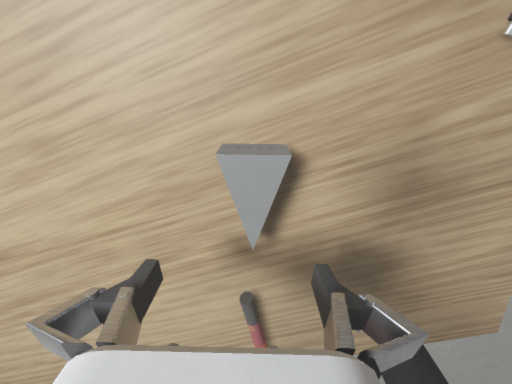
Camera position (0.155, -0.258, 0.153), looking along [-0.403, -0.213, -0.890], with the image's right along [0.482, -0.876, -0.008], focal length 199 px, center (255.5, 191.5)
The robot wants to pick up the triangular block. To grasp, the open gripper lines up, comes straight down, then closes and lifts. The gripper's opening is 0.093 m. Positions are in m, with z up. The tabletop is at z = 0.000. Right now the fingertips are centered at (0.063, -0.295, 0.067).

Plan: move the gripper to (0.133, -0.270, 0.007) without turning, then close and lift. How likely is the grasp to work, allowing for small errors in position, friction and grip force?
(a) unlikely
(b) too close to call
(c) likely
a

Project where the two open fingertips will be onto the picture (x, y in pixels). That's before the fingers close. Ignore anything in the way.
(191, 128) and (322, 132)

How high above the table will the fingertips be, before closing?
0.007 m
